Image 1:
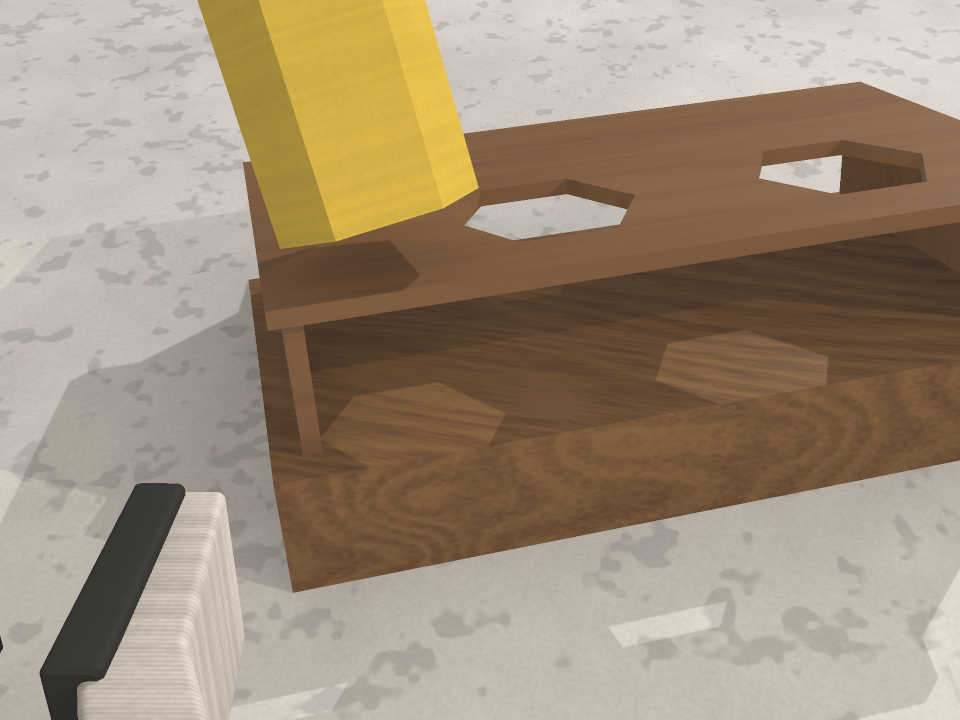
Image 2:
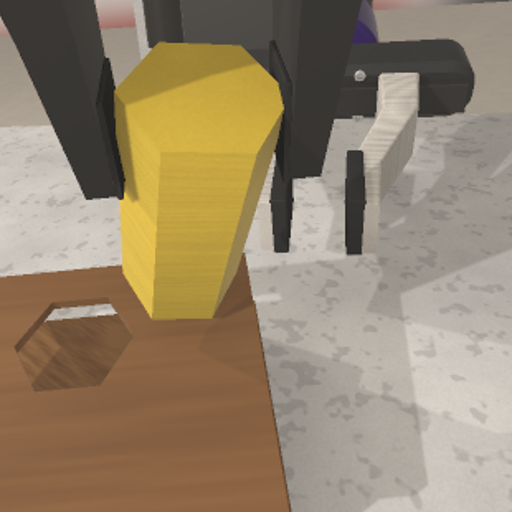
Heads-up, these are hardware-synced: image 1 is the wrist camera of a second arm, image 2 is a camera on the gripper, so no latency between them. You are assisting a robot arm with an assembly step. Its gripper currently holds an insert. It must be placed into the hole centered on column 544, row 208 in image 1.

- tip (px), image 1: (380, 218)
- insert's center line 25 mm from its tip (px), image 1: (328, 49)
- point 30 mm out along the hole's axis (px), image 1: (536, 21)
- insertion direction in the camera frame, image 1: [0.07, 0.89, 0.45]
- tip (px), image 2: (180, 272)
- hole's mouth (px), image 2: (74, 340)
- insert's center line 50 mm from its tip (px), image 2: (196, 150)
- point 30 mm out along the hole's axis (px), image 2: (42, 261)
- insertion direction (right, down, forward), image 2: [0.09, 0.76, 0.65]
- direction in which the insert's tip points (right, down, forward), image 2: [-0.09, 0.58, 0.81]
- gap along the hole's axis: 7.0 mm
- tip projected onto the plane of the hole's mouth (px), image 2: (182, 289)
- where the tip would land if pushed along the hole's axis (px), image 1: (385, 262)
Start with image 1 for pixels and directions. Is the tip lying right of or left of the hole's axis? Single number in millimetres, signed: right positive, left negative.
-25.7
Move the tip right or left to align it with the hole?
right
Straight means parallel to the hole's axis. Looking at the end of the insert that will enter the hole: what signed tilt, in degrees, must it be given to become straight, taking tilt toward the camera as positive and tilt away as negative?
-13°
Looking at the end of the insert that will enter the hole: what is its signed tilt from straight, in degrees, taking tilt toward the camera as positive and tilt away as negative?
13°
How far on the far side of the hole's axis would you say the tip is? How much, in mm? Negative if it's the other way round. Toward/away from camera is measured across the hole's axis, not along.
-18.9
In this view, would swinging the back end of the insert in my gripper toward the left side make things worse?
Yes
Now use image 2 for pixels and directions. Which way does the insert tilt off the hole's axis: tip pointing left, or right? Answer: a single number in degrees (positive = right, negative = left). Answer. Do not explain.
-5
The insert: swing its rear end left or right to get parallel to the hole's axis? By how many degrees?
left, 5°
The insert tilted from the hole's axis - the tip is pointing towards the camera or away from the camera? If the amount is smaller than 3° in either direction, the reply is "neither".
away
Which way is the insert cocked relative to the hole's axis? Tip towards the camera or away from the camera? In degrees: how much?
away, 16°
